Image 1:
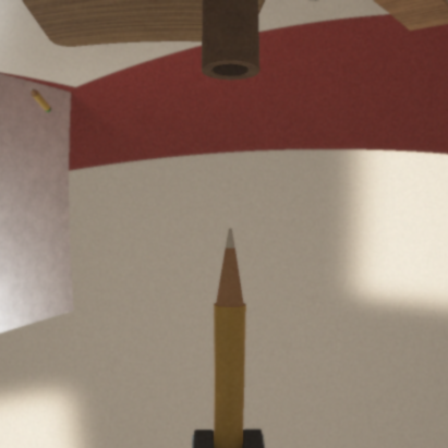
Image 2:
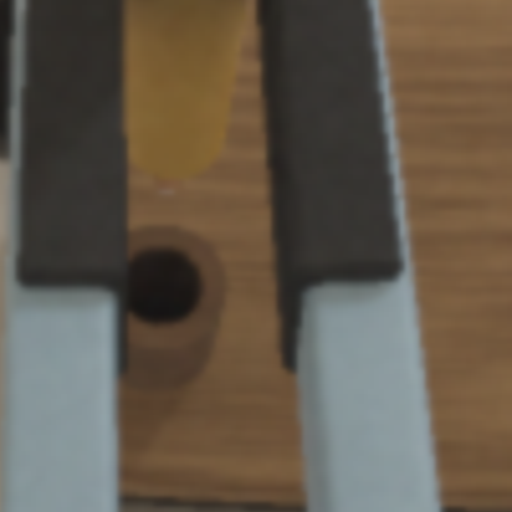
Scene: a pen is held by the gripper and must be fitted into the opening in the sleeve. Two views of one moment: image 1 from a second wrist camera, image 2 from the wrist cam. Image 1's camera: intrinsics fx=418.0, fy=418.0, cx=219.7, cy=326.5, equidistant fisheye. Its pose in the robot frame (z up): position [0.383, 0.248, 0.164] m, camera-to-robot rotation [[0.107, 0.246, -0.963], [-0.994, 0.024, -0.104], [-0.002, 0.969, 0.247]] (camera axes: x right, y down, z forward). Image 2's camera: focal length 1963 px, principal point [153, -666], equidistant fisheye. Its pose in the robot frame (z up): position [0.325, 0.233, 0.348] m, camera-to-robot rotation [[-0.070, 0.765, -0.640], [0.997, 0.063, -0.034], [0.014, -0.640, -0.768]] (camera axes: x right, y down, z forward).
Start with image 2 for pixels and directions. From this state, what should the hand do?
It's lined up and straight, so slide it straight in.
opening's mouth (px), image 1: [230, 70]
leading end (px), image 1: [230, 228]
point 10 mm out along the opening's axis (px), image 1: [230, 105]
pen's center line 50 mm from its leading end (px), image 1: [228, 408]
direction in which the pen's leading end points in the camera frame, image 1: [0.00, -0.97, -0.25]
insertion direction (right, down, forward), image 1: [0.00, -0.97, -0.25]
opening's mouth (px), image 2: [160, 286]
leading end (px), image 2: [168, 190]
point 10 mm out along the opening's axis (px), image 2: [161, 267]
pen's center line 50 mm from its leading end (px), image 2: [183, 13]
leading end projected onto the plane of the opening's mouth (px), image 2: [160, 283]
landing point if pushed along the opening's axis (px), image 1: [230, 71]
